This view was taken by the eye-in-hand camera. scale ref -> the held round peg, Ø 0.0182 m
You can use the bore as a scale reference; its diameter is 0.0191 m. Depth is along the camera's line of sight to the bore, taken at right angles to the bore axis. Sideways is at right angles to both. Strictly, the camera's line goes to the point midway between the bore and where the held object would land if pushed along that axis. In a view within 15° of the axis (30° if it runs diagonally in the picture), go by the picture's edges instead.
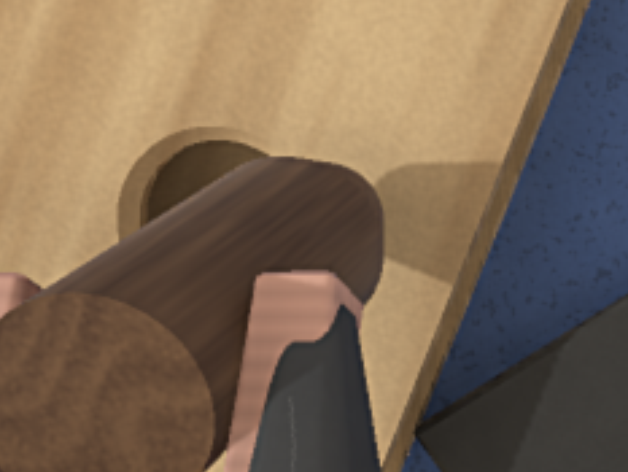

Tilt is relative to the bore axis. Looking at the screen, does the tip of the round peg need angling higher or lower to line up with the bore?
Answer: Lower

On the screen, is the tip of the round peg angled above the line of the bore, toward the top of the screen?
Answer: Yes

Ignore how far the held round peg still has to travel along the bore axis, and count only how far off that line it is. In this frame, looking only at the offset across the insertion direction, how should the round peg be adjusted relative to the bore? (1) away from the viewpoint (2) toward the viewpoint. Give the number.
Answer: 1

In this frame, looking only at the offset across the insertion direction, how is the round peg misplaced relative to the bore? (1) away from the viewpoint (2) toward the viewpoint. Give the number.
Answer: 2

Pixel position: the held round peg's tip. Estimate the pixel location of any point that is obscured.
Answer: (330, 214)

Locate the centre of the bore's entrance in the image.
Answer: (220, 229)

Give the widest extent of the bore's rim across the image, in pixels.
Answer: 182 px

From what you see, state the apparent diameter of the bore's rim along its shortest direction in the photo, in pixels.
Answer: 164 px

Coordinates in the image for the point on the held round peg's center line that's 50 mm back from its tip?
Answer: (96, 405)

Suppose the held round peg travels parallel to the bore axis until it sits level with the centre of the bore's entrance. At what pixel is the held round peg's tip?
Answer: (346, 205)
